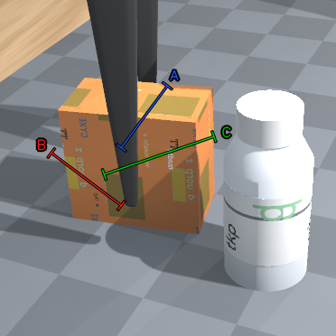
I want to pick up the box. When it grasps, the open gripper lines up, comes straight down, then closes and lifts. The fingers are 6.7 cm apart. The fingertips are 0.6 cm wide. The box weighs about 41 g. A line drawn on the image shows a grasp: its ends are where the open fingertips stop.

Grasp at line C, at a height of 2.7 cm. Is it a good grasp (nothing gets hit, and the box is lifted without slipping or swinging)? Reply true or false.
false
